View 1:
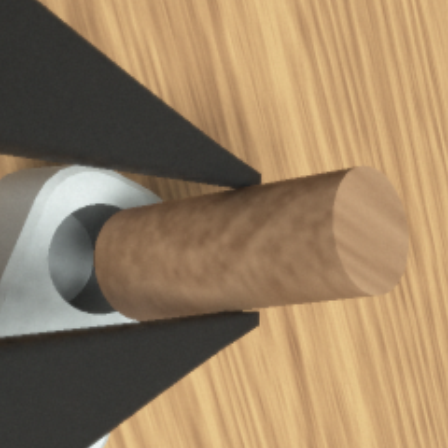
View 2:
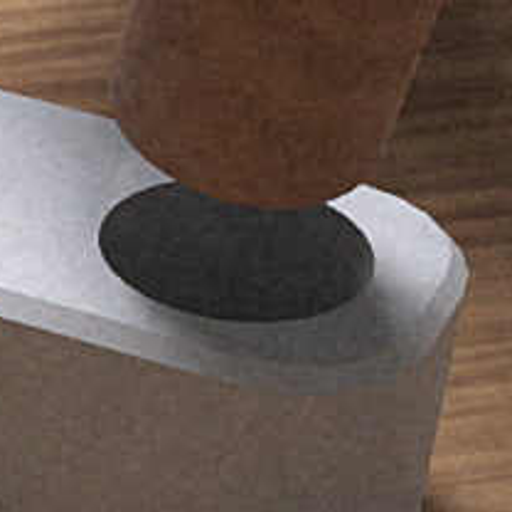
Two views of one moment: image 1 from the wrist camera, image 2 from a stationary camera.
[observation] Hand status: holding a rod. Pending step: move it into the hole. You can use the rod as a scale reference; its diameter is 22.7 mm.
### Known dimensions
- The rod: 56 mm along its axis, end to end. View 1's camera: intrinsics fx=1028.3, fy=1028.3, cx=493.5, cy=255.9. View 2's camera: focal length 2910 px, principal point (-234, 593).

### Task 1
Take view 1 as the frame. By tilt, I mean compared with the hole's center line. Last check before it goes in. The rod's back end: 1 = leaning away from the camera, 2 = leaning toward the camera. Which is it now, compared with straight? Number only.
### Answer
1
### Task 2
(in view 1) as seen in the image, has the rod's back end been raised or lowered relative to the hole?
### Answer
it's been raised.
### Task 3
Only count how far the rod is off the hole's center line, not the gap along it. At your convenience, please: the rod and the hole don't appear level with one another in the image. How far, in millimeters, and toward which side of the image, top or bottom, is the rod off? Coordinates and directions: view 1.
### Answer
Toward the bottom, 0.8 mm
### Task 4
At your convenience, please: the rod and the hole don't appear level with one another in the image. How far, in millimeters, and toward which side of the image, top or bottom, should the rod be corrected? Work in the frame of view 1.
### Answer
Toward the top, 0.8 mm
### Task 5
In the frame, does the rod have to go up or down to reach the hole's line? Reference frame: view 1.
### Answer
It has to go up in the frame.
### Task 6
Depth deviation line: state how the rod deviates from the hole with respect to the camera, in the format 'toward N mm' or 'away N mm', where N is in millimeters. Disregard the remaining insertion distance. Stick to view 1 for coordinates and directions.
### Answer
away 0.9 mm
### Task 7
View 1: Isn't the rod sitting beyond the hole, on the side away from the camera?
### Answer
Yes
